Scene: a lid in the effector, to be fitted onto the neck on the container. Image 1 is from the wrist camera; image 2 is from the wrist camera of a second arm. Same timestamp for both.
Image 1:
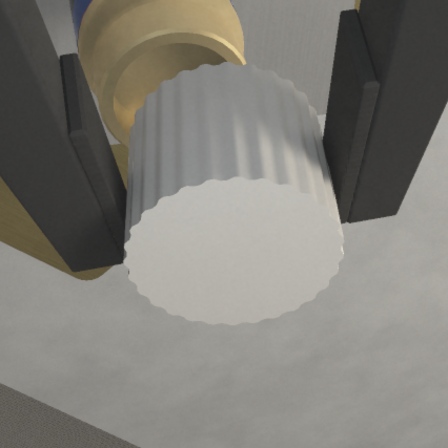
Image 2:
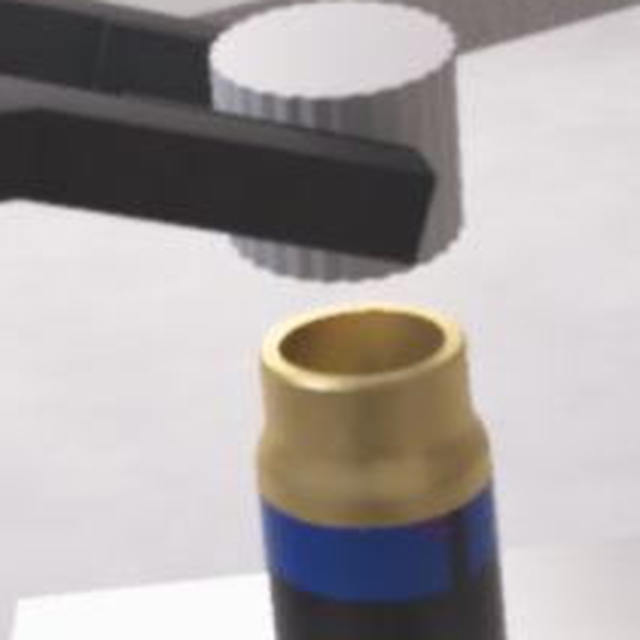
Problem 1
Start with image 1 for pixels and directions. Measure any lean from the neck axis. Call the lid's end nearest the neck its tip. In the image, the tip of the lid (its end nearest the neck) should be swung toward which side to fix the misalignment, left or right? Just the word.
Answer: left
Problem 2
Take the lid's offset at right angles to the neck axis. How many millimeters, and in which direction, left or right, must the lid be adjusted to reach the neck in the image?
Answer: 6.0 mm, left
